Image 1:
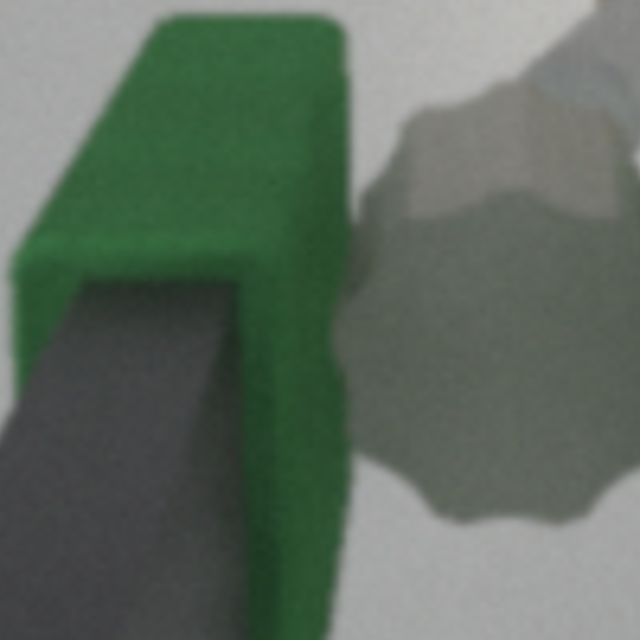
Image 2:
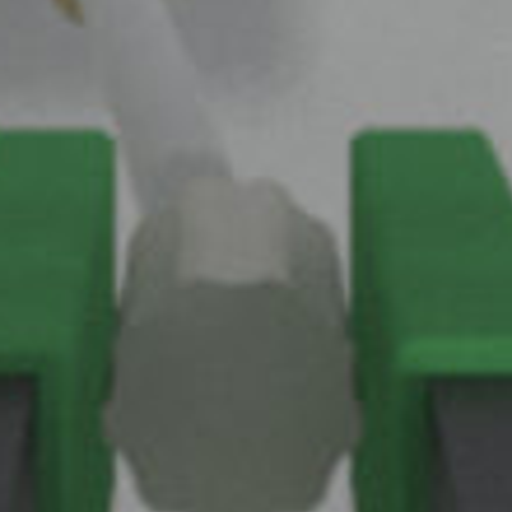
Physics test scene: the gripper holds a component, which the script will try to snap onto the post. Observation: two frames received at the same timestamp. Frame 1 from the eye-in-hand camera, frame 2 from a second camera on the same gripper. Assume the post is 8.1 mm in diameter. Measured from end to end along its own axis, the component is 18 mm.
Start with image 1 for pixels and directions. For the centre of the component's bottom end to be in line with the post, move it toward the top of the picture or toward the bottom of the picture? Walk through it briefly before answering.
Leading end at (511,229), post at (570,124)
Gap along the axis ≈ 17.6 mm
Pushed straight on, it lands at (566,163)
Its miss has a component of 38.9 px toward the bottom of the picture
Scale that way ≈ 17.62 px/mm
Offset = 38.9 / 17.62 = 2.2 mm
Answer: up

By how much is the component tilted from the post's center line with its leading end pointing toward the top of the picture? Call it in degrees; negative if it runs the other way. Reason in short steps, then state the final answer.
Leading end at (511,229)
10 mm back along its center line: (511,298)
If it were straight, that would be at (473,276)
The difference has a component of 21.9 px toward the bottom of the picture
At about 21.75 px/mm, that's 21.9 / 21.75 = 1.0 mm
Its rear end leans asin(1.0 / 10) = 6° that way, so its leading end points toward the top of the picture
Answer: 6

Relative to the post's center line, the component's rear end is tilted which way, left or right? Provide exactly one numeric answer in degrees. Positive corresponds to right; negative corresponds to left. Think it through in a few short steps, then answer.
Leading end at (511,229)
10 mm back along its center line: (511,298)
If it were straight, that would be at (473,276)
The difference has a component of 38.0 px right
At about 21.8 px/mm, that's 38.0 / 21.8 = 1.7 mm
Its rear end leans asin(1.7 / 10) = 10° that way, so its leading end points left
Answer: 10

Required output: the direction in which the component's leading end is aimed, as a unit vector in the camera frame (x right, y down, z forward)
[0.00, -0.20, 0.98]

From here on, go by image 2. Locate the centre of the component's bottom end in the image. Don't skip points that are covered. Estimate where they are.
(232,284)

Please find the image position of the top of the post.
(190,202)

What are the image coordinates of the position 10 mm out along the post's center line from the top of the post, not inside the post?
(211,263)

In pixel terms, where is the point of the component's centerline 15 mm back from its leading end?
(232,383)

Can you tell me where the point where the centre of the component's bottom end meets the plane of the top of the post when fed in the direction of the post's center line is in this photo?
(192,174)

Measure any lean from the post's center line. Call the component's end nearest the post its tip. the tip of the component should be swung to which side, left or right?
left

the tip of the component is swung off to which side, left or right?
right

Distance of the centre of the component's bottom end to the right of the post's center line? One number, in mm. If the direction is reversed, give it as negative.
0.9

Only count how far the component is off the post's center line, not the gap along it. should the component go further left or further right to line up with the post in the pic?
further left
